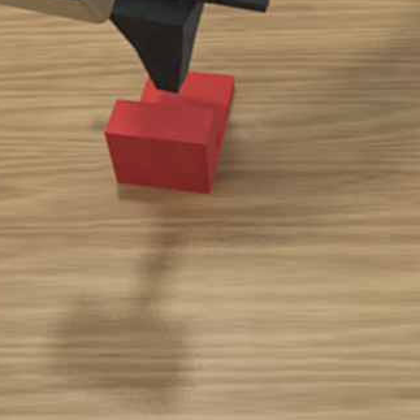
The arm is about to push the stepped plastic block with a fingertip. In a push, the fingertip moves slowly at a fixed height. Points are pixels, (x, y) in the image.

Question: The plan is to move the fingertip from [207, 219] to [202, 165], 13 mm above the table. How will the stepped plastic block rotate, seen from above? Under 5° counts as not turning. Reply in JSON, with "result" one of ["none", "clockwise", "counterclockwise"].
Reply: {"result": "counterclockwise"}
